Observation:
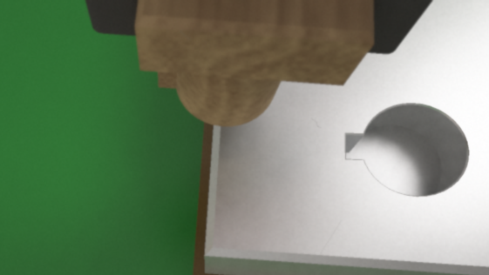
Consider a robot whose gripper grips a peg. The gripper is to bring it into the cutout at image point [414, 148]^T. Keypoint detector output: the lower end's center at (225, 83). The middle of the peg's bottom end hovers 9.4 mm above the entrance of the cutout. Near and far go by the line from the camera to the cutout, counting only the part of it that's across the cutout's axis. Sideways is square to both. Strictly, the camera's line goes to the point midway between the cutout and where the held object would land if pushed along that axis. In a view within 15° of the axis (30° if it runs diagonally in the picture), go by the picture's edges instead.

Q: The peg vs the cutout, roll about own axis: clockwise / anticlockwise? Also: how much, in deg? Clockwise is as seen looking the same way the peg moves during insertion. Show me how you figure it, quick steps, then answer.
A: Across its lower end, its midline runs from (173, 79) to (277, 87)
Matched to the cutout, that would run from (173, 80) to (277, 87)
So it's rolled about 1° clockwise
So: clockwise, 1°
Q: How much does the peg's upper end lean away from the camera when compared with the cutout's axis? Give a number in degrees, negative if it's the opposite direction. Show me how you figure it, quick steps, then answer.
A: Lower end at (225, 83)
20 mm back along its center line: (240, 15)
If it were straight, that would be at (230, 16)
The difference has a component of 4.8 px further from the camera
At about 5.29 px/mm, that's 4.8 / 5.29 = 0.9 mm
Its upper end leans asin(0.9 / 20) = 3° that way, so its lower end points nearer to the camera
So: 3
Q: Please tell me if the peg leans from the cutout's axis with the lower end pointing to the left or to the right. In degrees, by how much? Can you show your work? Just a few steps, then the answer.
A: Lower end at (225, 83)
20 mm back along its center line: (240, 15)
If it were straight, that would be at (230, 16)
The difference has a component of 8.5 px to the right
At about 5.58 px/mm, that's 8.5 / 5.58 = 1.5 mm
Its upper end leans asin(1.5 / 20) = 4° that way, so its lower end points to the left
So: left, 4°
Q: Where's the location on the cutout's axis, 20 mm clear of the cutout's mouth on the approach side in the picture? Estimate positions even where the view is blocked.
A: (472, 100)
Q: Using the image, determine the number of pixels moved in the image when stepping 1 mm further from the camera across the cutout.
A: 4.1
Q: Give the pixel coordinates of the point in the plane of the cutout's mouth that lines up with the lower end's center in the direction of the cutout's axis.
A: (223, 106)
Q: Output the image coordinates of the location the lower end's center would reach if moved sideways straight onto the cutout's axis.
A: (438, 128)
